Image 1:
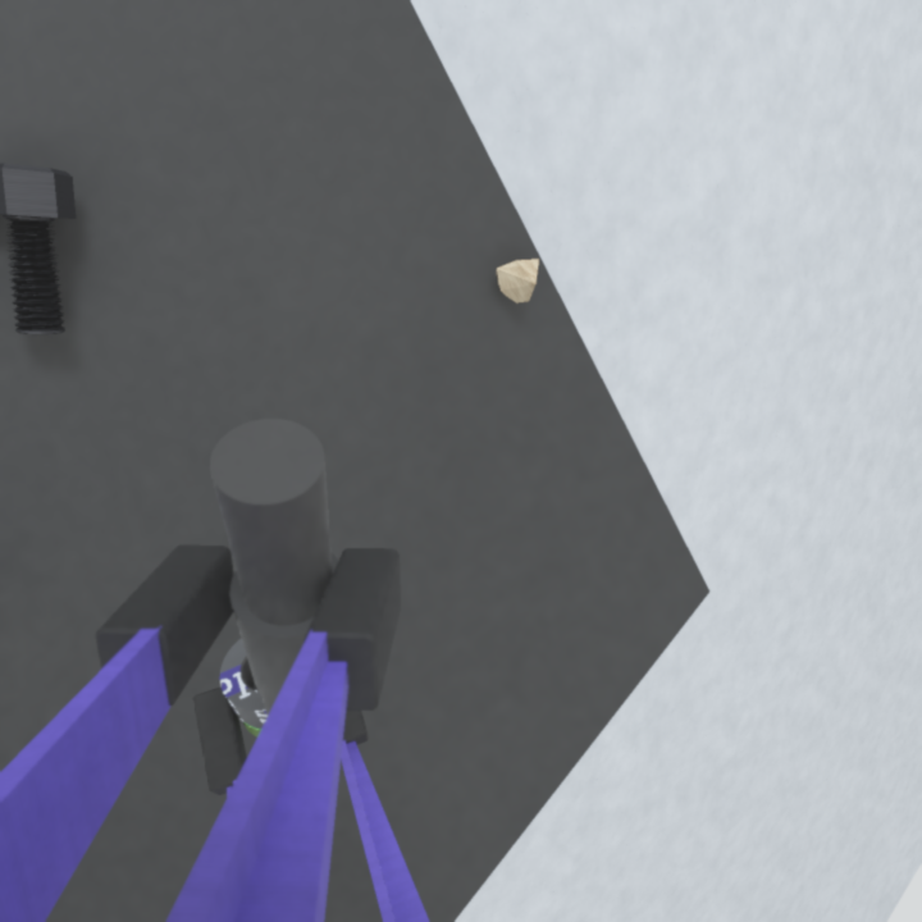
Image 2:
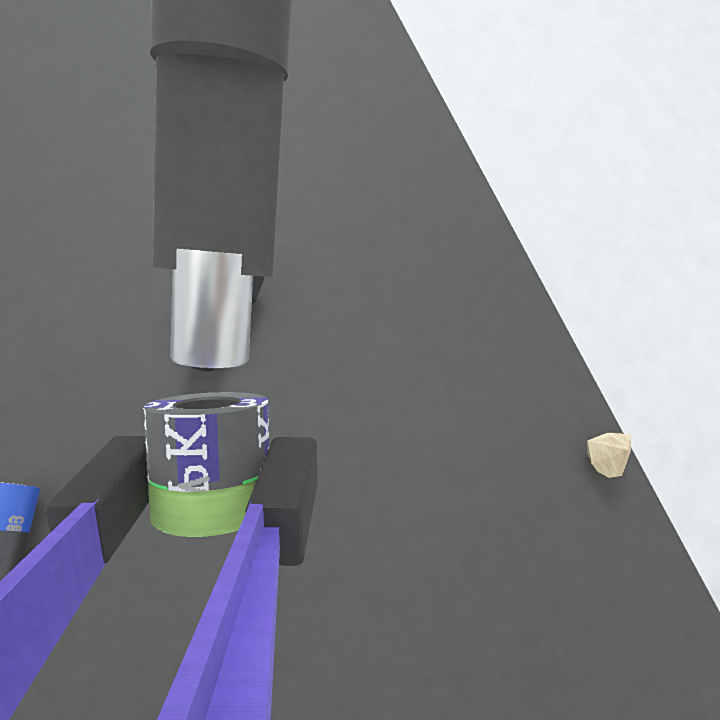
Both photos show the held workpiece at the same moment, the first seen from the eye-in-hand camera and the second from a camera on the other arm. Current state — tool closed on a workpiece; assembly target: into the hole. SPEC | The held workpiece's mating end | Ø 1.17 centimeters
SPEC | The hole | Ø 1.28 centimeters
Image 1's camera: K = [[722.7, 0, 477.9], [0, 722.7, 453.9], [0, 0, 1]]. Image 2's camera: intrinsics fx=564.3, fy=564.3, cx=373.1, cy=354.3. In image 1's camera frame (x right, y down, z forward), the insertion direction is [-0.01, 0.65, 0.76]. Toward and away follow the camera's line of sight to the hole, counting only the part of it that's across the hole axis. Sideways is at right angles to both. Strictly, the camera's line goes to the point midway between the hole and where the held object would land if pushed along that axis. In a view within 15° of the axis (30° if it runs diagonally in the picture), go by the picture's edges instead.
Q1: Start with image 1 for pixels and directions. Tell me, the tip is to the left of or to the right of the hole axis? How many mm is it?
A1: Right, 3.4 mm
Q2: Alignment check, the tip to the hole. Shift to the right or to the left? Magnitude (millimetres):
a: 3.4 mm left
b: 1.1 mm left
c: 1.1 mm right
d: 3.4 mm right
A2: a
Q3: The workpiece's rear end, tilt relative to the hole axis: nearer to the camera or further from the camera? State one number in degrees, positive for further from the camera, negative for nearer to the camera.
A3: -4
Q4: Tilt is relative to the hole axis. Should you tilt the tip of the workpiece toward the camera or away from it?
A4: toward
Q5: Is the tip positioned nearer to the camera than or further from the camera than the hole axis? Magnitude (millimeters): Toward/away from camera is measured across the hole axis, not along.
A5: Nearer, 29.9 mm
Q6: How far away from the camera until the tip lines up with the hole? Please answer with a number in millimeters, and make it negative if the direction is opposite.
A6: 29.9
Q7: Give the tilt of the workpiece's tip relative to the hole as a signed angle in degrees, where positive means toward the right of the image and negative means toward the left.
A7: -5°
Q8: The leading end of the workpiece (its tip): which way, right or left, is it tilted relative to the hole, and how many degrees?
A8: Left, 5°
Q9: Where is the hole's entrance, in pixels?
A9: (264, 667)
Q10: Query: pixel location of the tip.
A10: (313, 735)
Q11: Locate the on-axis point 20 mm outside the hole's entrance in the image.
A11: (248, 634)
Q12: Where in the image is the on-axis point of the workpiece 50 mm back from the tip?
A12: (299, 649)
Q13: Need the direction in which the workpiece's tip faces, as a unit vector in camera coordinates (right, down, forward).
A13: [-0.12, 0.63, 0.76]
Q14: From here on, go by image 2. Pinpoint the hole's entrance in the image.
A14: (207, 402)
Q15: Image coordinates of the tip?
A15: (210, 360)
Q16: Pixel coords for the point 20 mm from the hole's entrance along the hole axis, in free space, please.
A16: (203, 305)
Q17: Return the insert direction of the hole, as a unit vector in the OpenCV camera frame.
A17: [0.01, 0.99, 0.11]
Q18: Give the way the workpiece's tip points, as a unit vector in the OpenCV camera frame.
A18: [-0.08, 0.98, 0.17]
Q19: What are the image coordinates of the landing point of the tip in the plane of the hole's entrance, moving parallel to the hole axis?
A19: (213, 436)
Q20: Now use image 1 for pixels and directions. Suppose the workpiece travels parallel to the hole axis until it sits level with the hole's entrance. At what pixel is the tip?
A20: (320, 752)
